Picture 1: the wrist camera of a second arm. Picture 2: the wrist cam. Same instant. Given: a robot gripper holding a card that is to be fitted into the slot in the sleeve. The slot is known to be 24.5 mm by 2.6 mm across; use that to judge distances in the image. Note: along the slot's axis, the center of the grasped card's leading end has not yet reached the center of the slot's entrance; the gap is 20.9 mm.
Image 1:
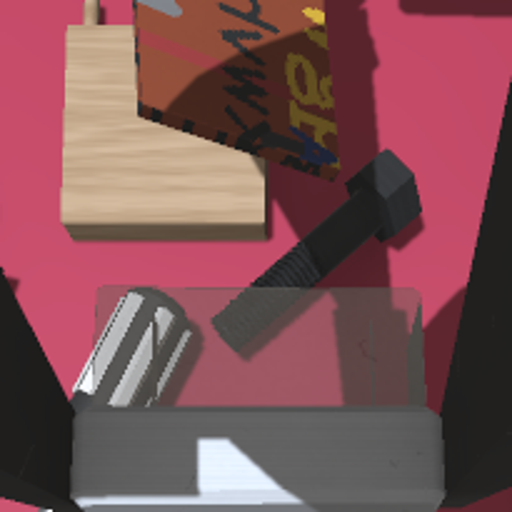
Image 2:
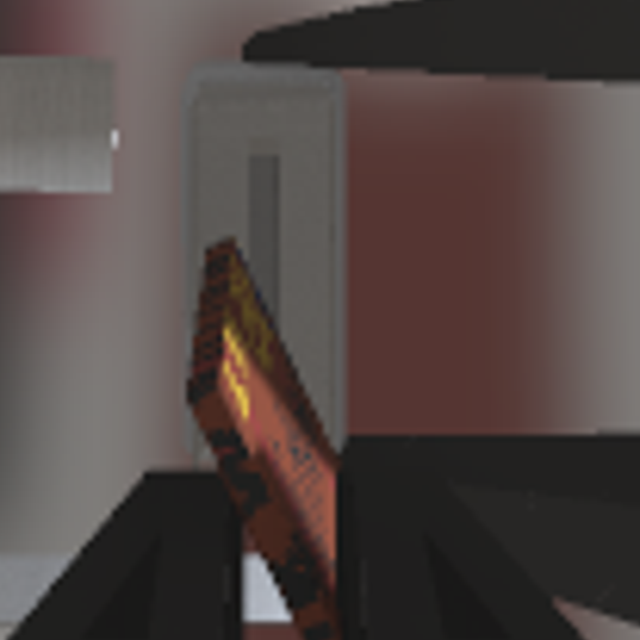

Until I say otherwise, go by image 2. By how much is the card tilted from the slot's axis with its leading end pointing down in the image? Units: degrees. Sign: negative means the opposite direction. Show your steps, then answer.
Leading end at (288, 386)
30 mm back along its center line: (295, 569)
If it were straight, that would be at (296, 532)
The difference has a component of 37.5 px down in the image
At about 17.89 px/mm, that's 37.5 / 17.89 = 2.1 mm
Its rear end leans asin(2.1 / 30) = 4° that way, so its leading end points up in the image
Answer: -4

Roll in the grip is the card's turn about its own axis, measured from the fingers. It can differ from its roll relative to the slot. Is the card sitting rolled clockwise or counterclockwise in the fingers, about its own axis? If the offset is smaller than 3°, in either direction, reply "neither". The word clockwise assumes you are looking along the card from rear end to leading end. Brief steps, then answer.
Across its leading end, its midline runs from (275, 392) to (301, 380)
Square in the fingers, that would run from (274, 386) to (303, 386)
So it's rolled about 25° counterclockwise
Answer: Counterclockwise

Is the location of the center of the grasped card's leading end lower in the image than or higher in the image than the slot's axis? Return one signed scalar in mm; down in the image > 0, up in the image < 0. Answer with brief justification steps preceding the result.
Leading end at (288, 386), slot at (263, 297)
Gap along the axis ≈ 20.9 mm
Pushed straight in, it lands at (285, 320)
Its miss has a component of 22.8 px down in the image
Scale that way ≈ 11.64 px/mm
Offset = 22.8 / 11.64 = 2.0 mm
Answer: 2.0

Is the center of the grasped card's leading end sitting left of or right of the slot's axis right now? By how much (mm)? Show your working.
Leading end at (288, 386), slot at (263, 297)
Gap along the axis ≈ 20.9 mm
Pushed straight in, it lands at (285, 320)
Its miss has a component of 21.8 px right
Scale that way ≈ 11.7 px/mm
Offset = 21.8 / 11.7 = 1.9 mm
Answer: Right, 1.9 mm

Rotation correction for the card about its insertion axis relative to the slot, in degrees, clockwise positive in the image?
+25

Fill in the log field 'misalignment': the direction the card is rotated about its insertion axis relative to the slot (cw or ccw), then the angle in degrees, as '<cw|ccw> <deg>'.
ccw 25

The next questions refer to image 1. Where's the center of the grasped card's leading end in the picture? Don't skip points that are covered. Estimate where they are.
(245, 146)

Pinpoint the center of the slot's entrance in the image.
(264, 320)

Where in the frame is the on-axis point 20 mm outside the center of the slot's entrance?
(263, 167)

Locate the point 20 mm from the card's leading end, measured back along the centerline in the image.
(234, 3)

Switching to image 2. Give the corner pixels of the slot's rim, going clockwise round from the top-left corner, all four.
(247, 154), (278, 154), (278, 440), (247, 440)

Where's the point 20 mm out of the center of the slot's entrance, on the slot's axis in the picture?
(263, 356)

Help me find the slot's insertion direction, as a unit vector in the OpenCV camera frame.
[0.00, -0.03, 1.00]

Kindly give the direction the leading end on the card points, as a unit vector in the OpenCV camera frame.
[0.00, -0.10, 1.00]

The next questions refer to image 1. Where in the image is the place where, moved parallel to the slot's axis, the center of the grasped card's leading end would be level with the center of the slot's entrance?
(245, 310)
